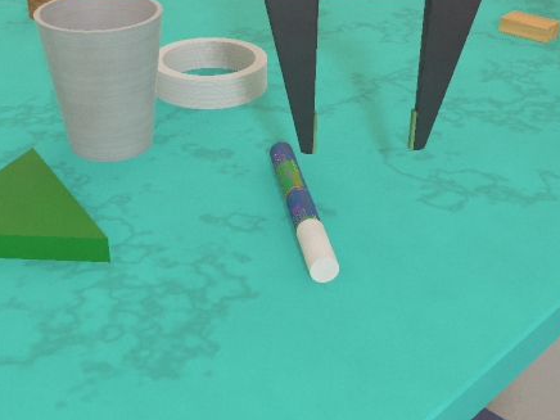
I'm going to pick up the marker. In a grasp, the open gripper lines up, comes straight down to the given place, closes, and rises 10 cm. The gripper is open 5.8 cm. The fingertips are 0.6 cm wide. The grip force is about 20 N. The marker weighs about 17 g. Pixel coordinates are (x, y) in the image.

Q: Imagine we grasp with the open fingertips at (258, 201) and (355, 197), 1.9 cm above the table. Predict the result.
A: The fingers miss it, and close on air.
